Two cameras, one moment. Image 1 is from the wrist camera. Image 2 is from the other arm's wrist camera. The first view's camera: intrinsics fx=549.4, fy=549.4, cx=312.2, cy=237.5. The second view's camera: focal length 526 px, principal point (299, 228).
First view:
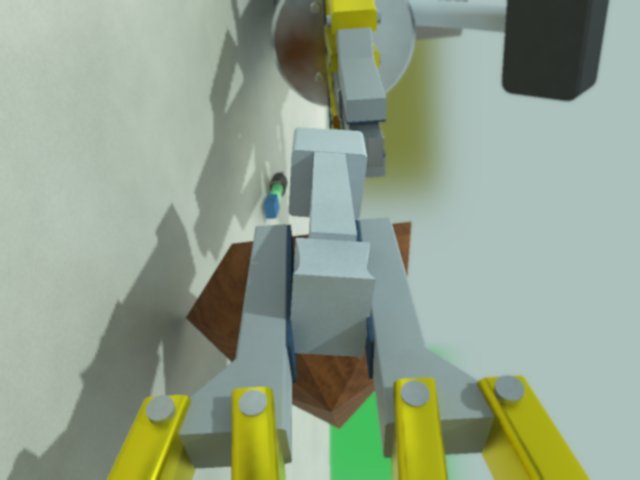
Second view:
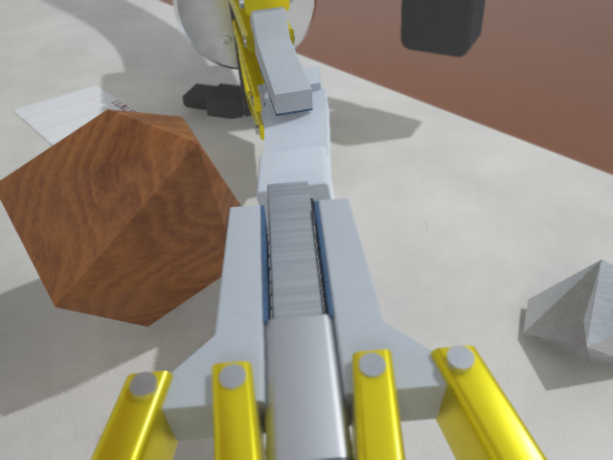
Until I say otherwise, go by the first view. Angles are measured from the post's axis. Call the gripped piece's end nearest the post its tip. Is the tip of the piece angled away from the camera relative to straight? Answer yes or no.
yes
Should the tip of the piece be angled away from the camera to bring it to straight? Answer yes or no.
no
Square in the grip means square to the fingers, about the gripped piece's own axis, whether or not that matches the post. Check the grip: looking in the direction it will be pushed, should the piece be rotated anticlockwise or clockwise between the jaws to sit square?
It should be rotated anticlockwise between the jaws.
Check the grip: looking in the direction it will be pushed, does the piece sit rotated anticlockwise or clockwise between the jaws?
It sits rotated clockwise between the jaws.
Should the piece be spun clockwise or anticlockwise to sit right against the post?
anticlockwise
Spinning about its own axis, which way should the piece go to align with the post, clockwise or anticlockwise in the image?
It should go anticlockwise.
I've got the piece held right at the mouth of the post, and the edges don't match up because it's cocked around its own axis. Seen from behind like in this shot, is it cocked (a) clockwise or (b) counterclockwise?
a
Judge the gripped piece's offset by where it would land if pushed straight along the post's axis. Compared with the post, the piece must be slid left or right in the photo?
Right
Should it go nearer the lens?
No
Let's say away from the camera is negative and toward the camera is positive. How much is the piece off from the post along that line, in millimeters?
+4 mm
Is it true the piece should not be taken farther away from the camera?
No
